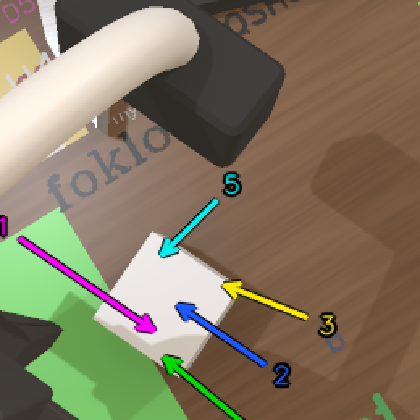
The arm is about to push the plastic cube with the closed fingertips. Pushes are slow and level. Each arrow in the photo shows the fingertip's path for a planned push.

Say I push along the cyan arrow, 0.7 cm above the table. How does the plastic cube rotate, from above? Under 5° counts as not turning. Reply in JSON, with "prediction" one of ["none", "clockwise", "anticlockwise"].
{"prediction": "anticlockwise"}
